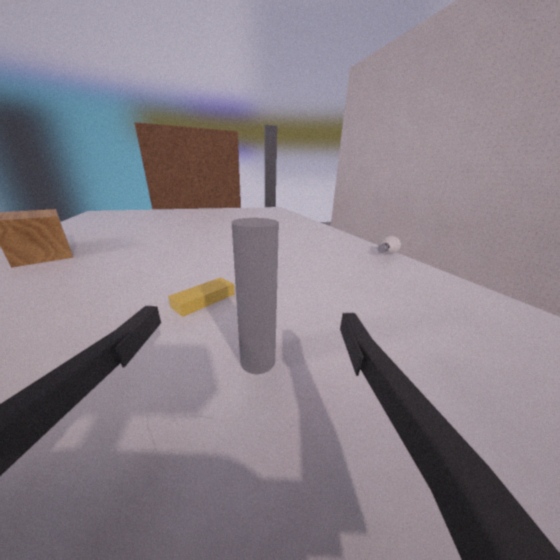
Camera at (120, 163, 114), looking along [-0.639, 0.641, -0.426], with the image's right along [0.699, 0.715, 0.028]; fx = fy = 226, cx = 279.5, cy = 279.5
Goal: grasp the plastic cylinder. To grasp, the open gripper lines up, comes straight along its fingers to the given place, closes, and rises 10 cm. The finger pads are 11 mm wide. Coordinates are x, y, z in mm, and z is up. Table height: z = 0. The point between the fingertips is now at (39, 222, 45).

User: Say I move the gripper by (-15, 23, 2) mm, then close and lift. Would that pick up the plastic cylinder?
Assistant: Yes

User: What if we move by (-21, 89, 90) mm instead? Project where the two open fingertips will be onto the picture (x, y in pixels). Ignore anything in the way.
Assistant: (261, 136) and (404, 141)

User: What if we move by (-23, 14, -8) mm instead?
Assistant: (172, 302) and (319, 307)

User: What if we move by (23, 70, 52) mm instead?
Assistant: (288, 206) and (458, 211)

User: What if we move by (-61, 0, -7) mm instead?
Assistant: (130, 287) and (264, 291)

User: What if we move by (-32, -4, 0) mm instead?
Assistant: (134, 294) and (291, 300)

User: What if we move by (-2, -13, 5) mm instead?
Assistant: (128, 314) and (324, 321)

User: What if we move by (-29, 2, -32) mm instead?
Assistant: (156, 334) and (297, 339)

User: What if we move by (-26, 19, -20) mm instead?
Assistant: (180, 312) and (318, 317)
